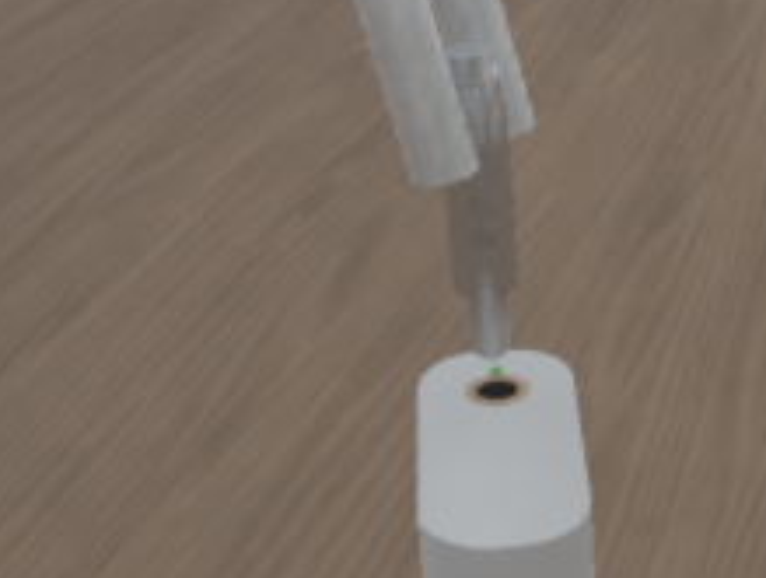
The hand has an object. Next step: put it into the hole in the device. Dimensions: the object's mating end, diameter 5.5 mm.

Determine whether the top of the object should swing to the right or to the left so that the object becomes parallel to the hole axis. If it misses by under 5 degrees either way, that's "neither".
neither
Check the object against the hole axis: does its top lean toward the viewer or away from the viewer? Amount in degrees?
1 degree toward
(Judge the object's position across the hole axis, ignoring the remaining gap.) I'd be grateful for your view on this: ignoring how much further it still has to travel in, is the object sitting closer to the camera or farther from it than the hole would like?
farther
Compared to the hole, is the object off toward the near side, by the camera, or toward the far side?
Toward the far side, 2 mm.
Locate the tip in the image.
[491, 353]
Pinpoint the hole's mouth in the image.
[497, 390]
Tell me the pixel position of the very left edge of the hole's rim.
[476, 391]
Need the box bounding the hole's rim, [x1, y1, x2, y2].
[476, 380, 518, 400]
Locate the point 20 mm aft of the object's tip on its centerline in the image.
[481, 225]
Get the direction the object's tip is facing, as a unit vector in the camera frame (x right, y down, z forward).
[0.07, 0.88, 0.48]
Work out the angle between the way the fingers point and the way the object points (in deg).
14
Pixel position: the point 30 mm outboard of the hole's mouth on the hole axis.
[484, 196]
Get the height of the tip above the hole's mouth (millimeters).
5
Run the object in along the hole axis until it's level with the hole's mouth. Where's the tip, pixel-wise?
[493, 384]
